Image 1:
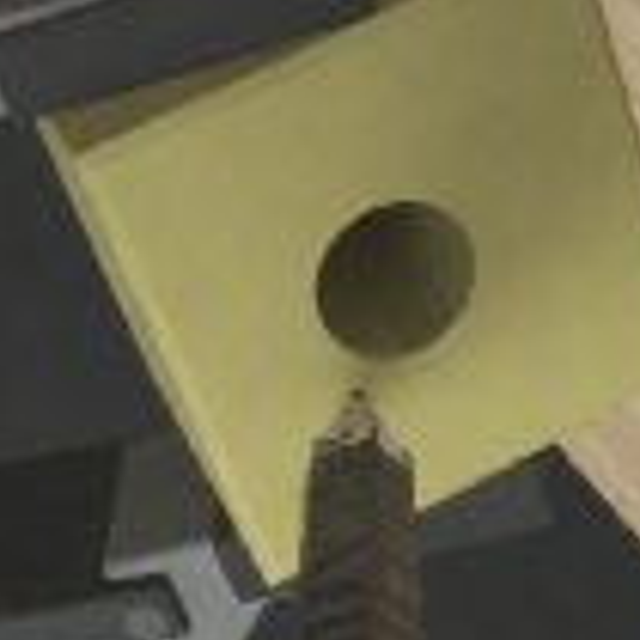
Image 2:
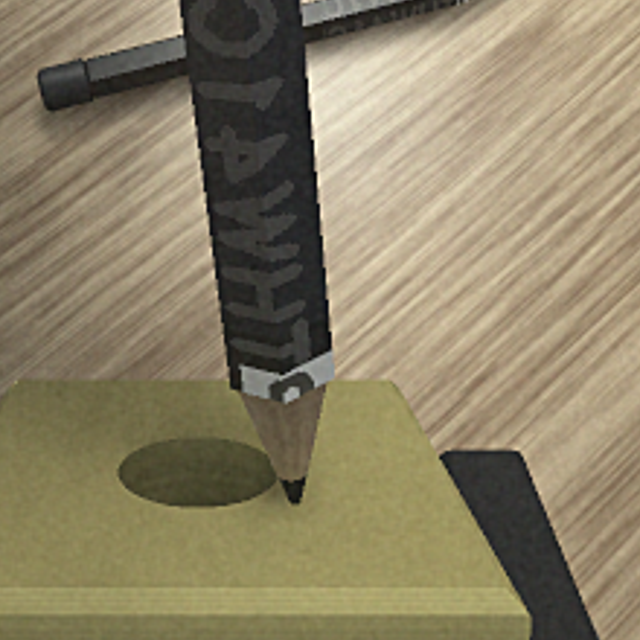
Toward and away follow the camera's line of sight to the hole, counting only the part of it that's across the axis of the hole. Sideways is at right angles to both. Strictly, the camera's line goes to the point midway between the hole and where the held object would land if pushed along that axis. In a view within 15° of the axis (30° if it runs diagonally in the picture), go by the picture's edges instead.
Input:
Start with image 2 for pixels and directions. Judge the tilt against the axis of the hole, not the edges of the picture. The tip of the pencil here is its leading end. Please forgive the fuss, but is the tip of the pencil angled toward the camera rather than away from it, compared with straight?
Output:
No
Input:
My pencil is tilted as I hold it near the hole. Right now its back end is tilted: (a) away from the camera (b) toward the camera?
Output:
b
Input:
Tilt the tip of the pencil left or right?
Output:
Left
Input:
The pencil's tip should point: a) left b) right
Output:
a
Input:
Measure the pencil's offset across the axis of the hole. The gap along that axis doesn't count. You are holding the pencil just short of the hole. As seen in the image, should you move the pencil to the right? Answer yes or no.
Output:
No
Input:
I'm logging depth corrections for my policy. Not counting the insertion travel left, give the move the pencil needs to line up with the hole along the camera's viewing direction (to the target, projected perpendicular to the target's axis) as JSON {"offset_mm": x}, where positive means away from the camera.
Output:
{"offset_mm": 6.6}
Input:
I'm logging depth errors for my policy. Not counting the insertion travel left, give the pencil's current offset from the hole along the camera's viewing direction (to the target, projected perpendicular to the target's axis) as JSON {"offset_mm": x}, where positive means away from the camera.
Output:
{"offset_mm": -6.6}
